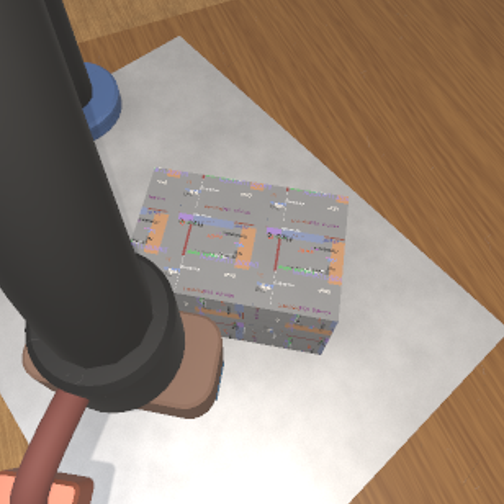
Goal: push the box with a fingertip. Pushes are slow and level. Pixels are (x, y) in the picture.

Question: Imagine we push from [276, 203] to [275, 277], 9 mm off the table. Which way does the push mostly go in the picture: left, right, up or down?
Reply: down

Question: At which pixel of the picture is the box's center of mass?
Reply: [238, 262]

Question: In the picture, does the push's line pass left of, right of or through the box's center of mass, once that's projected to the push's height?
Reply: Right of it

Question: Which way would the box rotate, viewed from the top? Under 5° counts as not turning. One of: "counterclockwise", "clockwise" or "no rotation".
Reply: clockwise
